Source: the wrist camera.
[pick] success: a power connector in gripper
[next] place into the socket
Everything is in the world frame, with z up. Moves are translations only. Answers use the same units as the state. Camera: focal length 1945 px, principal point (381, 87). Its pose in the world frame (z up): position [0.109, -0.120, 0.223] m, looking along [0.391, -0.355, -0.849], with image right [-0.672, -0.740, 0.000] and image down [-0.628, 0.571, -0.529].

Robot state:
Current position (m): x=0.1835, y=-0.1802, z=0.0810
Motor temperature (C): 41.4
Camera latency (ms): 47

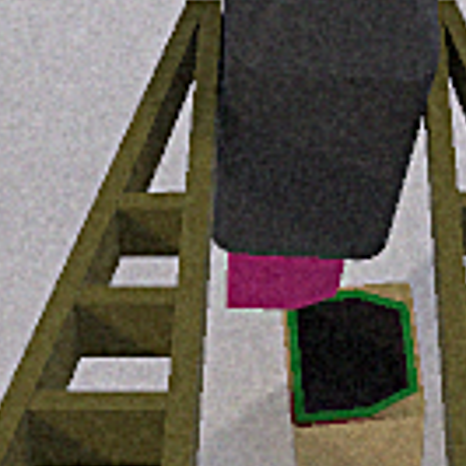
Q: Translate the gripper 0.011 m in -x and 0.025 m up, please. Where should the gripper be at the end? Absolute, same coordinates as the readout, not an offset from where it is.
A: x=0.1725, y=-0.1802, z=0.1060
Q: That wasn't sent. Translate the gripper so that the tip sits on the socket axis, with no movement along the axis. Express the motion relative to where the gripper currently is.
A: x=-0.0047, y=-0.0049, z=0.0000
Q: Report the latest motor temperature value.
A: 41.4 C
